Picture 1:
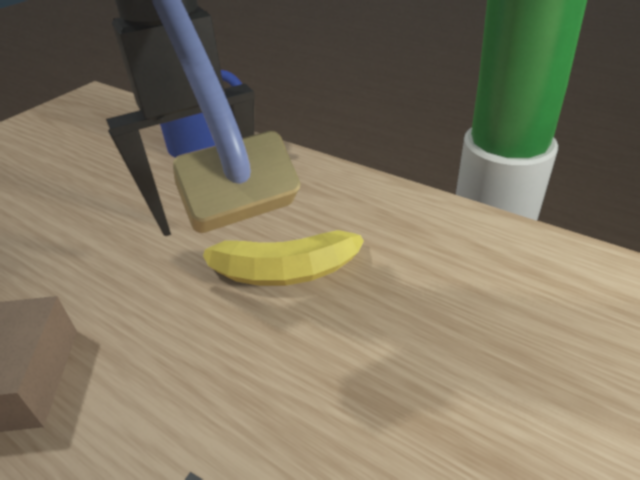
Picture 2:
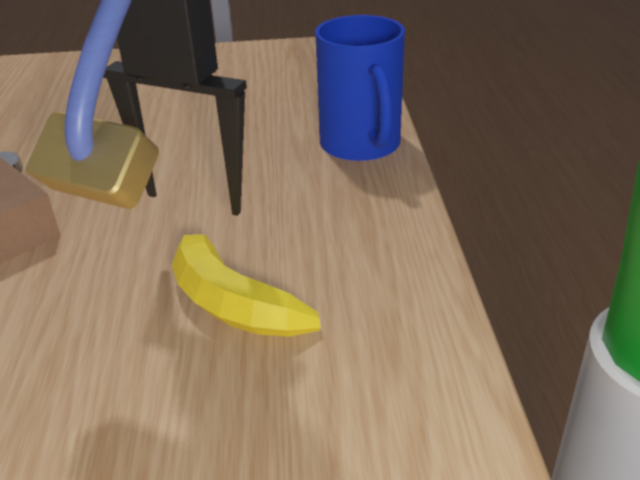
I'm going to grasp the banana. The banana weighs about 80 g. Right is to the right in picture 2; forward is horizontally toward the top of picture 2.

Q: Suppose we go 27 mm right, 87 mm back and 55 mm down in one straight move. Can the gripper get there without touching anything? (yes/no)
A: no
